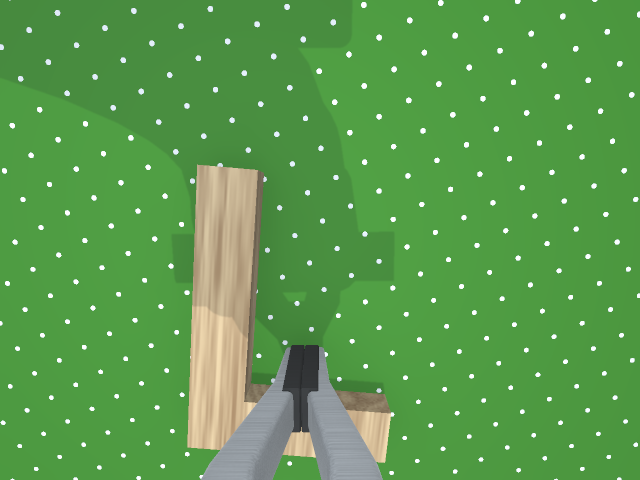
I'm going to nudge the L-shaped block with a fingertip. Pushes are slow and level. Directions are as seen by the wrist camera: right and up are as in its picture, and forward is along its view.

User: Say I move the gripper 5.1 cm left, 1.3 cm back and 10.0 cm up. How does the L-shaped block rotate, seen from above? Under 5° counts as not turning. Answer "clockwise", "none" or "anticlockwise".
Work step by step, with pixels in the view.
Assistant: The push goes from (305, 362) to (198, 164).
In the view, it goes mostly up.
The center of mass is at (257, 350).
The push's line passes right of the center of mass.
Pushing up, right of the center of mass, turns it counterclockwise.
Answer: anticlockwise

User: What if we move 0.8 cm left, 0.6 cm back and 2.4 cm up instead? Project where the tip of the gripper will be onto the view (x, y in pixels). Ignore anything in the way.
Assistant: (287, 319)

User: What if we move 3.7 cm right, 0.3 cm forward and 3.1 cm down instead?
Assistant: (375, 417)

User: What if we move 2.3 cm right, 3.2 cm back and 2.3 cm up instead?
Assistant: (356, 338)

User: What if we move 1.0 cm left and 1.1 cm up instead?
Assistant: (286, 340)
